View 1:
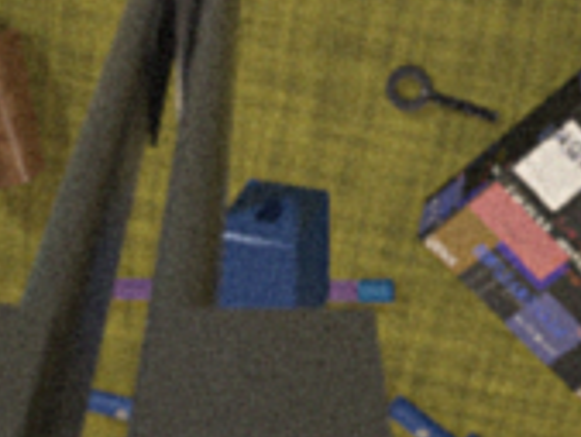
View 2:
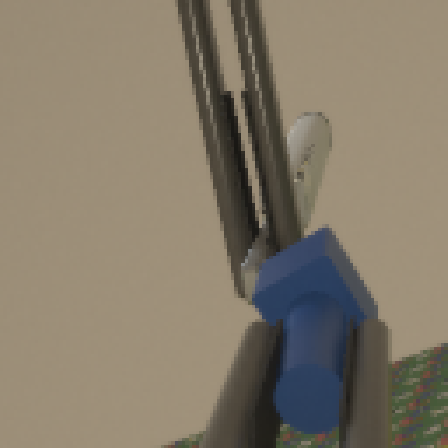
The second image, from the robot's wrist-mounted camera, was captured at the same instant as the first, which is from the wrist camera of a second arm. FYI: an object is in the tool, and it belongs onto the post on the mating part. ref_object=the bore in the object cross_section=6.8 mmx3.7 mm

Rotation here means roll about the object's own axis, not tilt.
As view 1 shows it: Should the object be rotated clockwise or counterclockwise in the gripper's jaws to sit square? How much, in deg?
Counterclockwise, 28 deg
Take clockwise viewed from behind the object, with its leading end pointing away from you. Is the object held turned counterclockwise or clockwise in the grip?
Counterclockwise
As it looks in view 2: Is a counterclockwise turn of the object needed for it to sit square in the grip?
No
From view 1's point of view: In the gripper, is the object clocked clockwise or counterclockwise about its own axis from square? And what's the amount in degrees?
Clockwise, 28 deg
